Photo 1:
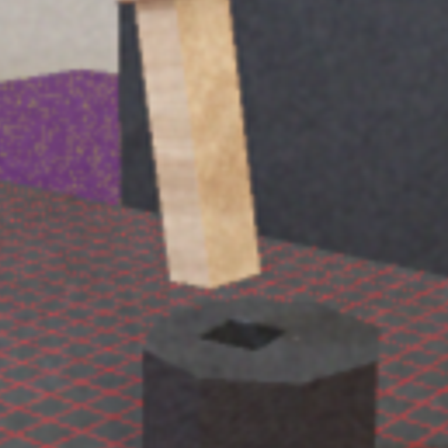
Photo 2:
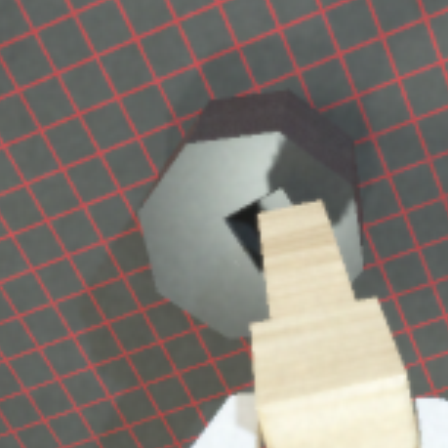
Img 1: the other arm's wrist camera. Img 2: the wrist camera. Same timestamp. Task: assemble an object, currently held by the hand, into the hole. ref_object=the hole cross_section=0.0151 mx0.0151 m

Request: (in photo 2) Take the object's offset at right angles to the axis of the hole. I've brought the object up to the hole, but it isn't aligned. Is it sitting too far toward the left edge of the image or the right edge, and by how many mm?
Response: The right edge, 5.9 mm

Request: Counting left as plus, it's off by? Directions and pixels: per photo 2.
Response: -5.9 mm

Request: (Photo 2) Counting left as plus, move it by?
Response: 5.9 mm

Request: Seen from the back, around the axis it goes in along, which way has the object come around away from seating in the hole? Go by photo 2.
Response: Clockwise

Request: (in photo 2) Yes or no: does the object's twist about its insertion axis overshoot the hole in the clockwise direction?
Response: Yes

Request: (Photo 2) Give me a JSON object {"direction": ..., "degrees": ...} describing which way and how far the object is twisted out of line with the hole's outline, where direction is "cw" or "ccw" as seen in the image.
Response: {"direction": "cw", "degrees": 20}

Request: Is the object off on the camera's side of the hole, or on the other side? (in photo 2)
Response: the camera's side

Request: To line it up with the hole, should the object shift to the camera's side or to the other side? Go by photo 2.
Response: the other side

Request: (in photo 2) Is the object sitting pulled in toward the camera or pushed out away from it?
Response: Pulled in toward the camera, 4.5 mm.

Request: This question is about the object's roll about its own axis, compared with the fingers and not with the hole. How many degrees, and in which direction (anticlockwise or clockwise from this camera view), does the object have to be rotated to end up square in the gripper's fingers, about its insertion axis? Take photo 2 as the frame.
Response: 12°, clockwise

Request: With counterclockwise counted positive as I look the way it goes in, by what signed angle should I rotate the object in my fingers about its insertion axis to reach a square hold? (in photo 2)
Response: -12°

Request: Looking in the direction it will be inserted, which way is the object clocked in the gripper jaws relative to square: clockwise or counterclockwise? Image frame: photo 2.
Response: Counterclockwise

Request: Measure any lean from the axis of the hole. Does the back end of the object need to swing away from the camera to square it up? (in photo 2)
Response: Yes

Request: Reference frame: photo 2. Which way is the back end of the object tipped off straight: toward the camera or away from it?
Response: The back end is tipped toward the camera.

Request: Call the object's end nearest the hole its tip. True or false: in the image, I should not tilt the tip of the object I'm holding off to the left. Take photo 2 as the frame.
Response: True
